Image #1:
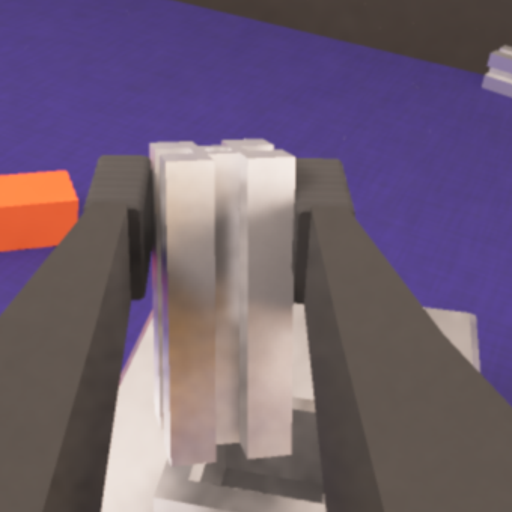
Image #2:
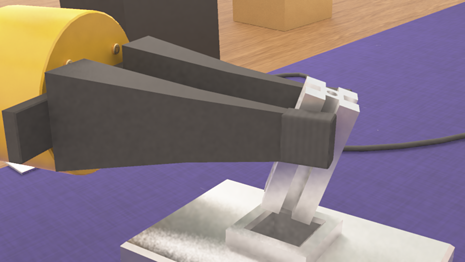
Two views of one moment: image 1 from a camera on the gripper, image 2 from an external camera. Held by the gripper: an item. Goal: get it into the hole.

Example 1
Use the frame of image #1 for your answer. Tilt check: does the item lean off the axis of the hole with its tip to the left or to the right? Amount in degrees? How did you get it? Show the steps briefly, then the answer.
Tip at (219, 431)
30 mm back along its center line: (218, 264)
If it were straight, that would be at (218, 289)
The difference has a component of 1.5 px to the left
At about 6.18 px/mm, that's 1.5 / 6.18 = 0.2 mm
Its rear end leans asin(0.2 / 30) = 0° that way
Answer: 0°

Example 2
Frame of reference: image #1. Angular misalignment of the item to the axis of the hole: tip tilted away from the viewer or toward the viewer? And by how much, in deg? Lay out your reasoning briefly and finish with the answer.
Tip at (219, 431)
30 mm back along its center line: (218, 264)
If it were straight, that would be at (218, 289)
The difference has a component of 31.0 px away from the viewer
At about 3.52 px/mm, that's 31.0 / 3.52 = 8.8 mm
Its rear end leans asin(8.8 / 30) = 17° that way, so its tip points toward the viewer
Answer: 17° toward

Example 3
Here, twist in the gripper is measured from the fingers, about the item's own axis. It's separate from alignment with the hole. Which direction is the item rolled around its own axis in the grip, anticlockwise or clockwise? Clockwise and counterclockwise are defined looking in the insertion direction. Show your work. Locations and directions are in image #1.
Across its tip, its midline runs from (162, 436) to (275, 426)
Square in the fingers, that would run from (161, 431) to (277, 431)
So it's rolled about 12° anticlockwise
Answer: Anticlockwise

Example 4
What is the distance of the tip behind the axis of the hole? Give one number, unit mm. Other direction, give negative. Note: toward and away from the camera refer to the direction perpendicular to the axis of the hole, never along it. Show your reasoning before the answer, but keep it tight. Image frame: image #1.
Image #1: tip at (219, 431), hole at (270, 440)
Image #2: tip at (286, 203), hole at (285, 224)
Let g be the gap along the axis, d the offset away from image #1's camera, and s the offset to the right in image #1
s ≈ -9.0 mm
In image #1 it looks 1.0 mm out along the axis: 0.71 g + 0.71 d + 0.03 s = 1.0
In image #2 it looks 8.3 mm out along the axis: 0.88 g - 0.13 d - 0.47 s = 8.3
Solving: g = 4.3 mm, d = -2.5 mm
Answer: -2.5

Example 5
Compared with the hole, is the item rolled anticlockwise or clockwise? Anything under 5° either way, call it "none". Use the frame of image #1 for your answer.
Anticlockwise

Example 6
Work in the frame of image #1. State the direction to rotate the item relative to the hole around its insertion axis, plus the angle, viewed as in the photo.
clockwise, 24°

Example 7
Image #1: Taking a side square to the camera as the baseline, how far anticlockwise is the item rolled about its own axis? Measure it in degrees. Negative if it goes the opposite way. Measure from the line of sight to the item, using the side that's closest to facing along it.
+11
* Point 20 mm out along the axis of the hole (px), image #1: (272, 351)
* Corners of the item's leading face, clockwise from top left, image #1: (154, 410), (261, 401), (291, 454), (170, 466)
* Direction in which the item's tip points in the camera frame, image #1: [0.01, 0.98, 0.19]
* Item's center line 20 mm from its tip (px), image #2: (304, 161)
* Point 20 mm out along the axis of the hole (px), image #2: (288, 177)
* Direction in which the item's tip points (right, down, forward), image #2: [-0.30, 0.86, 0.41]
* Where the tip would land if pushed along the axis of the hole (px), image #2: (286, 212)
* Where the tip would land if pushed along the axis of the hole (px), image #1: (219, 450)
